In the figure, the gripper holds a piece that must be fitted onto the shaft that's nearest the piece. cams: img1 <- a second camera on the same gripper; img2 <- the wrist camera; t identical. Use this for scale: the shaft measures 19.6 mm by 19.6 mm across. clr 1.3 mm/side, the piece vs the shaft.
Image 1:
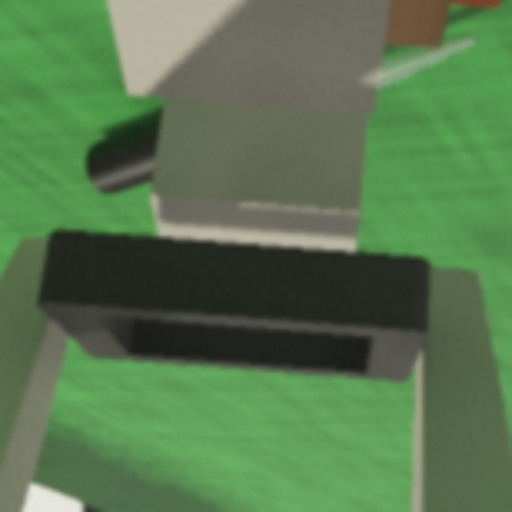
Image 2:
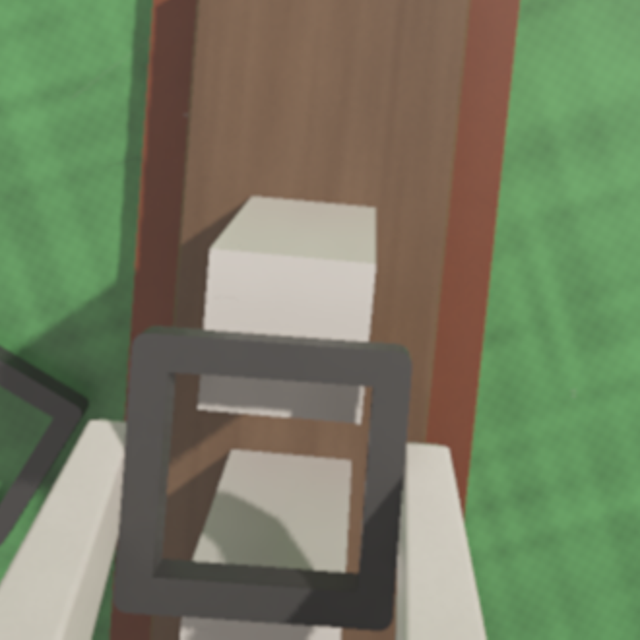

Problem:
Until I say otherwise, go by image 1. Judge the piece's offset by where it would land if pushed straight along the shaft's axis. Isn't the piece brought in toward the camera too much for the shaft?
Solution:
Yes
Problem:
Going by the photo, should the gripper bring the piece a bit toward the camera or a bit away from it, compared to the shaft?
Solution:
A bit away from the camera, 13.0 mm.
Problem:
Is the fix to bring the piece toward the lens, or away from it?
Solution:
Away from the lens, 13.0 mm.
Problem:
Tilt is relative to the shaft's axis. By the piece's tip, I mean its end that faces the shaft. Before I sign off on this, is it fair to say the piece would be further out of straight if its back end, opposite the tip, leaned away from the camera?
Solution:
Yes
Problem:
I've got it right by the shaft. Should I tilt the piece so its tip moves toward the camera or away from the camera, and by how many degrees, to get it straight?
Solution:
Tip away from the camera, 7°
